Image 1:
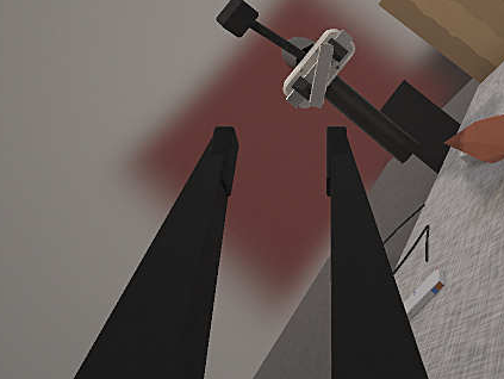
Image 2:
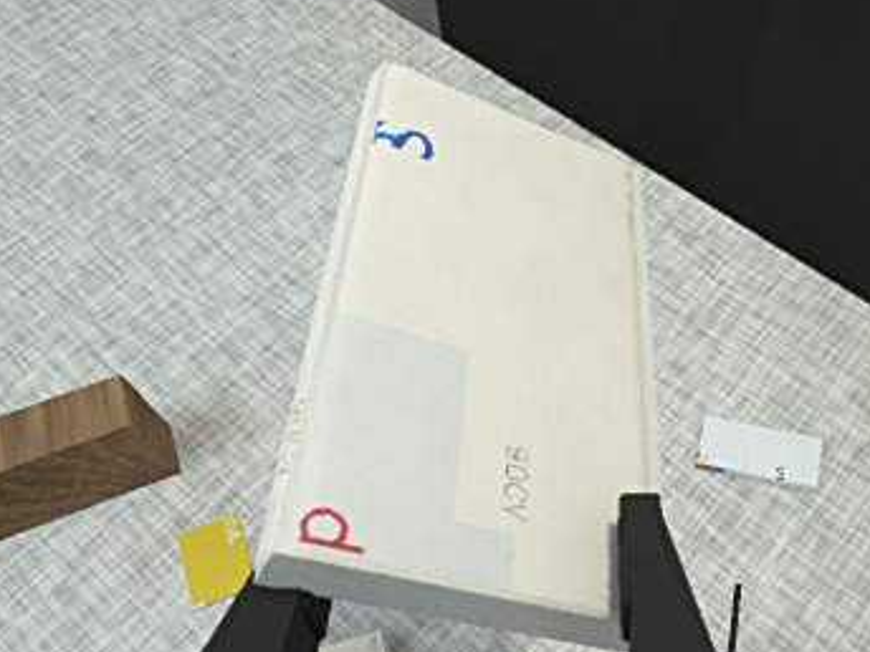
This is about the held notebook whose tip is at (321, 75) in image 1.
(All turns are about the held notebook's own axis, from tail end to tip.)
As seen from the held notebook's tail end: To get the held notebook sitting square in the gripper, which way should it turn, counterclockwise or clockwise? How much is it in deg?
Counterclockwise, 28°
